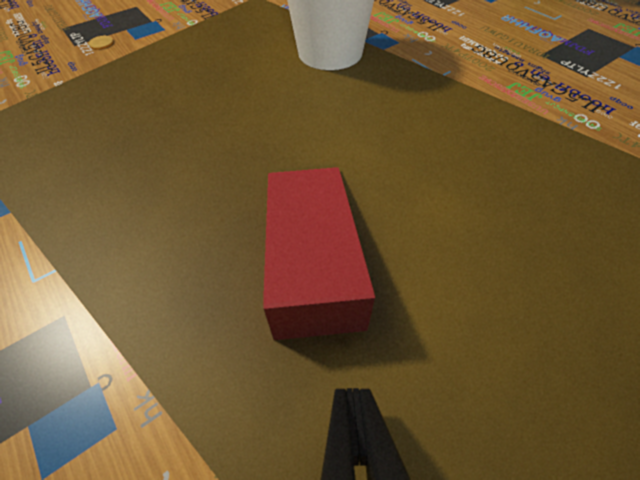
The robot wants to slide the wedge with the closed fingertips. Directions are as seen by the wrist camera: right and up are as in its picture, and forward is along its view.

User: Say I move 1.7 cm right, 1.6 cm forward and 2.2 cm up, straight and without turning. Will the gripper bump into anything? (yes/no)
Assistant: no

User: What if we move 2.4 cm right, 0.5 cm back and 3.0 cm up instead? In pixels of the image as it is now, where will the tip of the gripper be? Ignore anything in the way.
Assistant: (416, 318)

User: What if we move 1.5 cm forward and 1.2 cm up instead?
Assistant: (349, 350)

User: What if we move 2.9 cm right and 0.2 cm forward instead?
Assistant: (424, 391)

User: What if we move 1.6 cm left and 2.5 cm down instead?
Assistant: (311, 454)
